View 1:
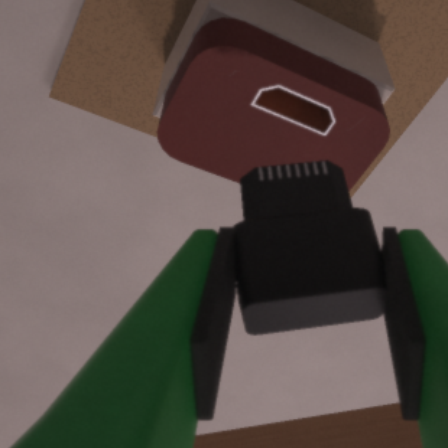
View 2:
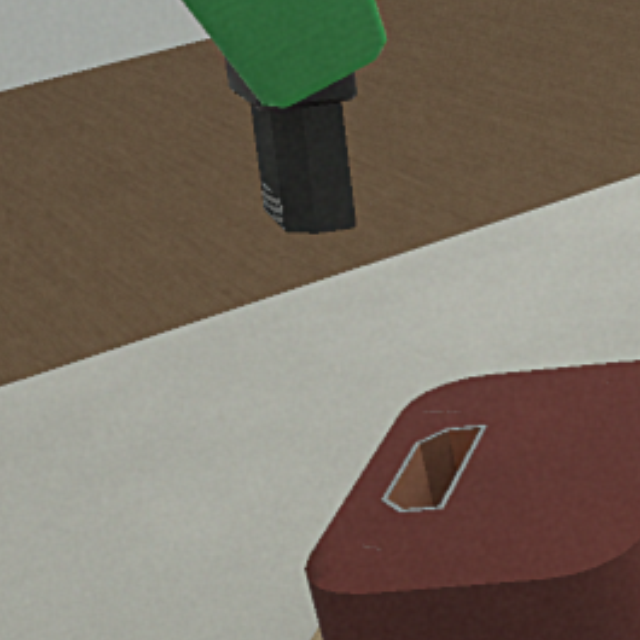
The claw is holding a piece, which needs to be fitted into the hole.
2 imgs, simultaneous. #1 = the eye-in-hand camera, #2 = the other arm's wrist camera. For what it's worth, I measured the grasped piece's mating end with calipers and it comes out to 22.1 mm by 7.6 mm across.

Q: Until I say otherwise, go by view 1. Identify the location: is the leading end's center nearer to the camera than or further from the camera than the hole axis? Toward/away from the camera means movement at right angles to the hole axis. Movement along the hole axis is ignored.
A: Nearer
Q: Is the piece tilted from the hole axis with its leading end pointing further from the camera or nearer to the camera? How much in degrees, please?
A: Nearer, 7°
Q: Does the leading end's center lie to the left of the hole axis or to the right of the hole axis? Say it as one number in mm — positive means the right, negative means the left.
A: -2.6
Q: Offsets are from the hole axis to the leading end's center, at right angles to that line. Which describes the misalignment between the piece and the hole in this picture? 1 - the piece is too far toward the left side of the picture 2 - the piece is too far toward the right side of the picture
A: 1
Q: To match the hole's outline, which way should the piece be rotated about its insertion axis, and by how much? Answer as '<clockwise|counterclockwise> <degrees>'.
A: clockwise 30
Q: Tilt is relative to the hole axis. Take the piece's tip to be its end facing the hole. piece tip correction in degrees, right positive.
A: 4
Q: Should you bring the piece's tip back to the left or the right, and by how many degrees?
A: The right, 4°
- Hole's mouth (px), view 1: [296, 108]
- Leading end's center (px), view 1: [291, 175]
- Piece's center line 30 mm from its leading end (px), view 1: [313, 298]
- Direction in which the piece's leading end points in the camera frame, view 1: [-0.15, -0.67, 0.72]
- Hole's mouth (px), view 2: [432, 468]
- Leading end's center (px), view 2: [306, 218]
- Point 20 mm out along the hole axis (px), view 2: [400, 325]
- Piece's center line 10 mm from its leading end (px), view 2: [296, 135]
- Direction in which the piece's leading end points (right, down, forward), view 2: [0.07, 0.98, 0.21]
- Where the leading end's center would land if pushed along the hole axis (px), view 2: [372, 497]
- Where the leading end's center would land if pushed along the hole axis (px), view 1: [284, 82]
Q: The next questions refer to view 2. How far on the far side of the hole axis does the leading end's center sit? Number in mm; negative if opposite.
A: -4.4
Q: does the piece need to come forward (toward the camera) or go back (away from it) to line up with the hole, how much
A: back, 4.4 mm
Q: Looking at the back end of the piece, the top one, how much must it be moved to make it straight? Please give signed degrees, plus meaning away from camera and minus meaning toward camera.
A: -6°
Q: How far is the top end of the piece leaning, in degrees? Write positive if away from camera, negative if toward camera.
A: +6°
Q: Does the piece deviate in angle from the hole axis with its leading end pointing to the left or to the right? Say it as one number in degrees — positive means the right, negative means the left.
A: -6
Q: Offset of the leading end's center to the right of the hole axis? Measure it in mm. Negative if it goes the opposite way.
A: -8.1
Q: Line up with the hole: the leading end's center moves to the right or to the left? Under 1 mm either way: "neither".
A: Right
